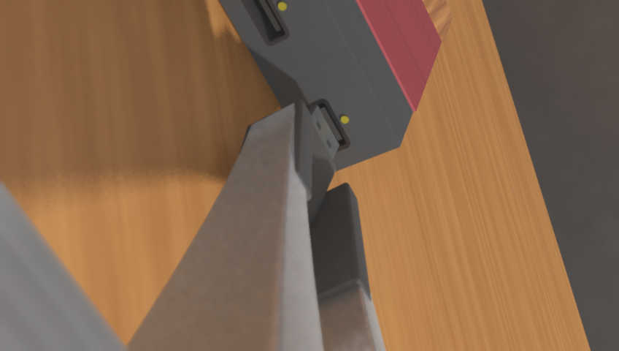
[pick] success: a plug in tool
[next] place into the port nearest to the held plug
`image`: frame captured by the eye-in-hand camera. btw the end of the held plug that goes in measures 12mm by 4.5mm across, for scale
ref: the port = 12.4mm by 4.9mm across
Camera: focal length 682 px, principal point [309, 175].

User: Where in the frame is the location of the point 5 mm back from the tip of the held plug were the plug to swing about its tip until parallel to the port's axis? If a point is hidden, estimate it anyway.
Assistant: [315, 136]
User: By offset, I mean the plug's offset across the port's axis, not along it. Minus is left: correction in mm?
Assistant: 1 mm
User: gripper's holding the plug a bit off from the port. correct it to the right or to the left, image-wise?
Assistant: to the right
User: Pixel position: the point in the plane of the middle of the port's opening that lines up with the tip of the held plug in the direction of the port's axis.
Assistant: [325, 121]
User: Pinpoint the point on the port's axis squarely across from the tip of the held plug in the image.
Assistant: [323, 132]
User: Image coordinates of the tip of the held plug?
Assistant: [321, 128]
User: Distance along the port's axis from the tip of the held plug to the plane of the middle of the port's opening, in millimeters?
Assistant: 4 mm
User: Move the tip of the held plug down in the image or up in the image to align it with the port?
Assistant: down
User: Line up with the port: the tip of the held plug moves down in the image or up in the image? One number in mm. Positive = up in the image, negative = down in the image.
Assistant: -1
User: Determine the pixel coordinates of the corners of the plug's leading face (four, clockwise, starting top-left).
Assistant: [302, 110], [317, 104], [339, 145], [324, 151]
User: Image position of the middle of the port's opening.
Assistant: [327, 126]
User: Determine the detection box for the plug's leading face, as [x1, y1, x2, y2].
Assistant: [302, 104, 339, 151]
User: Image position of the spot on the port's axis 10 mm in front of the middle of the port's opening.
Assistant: [316, 143]
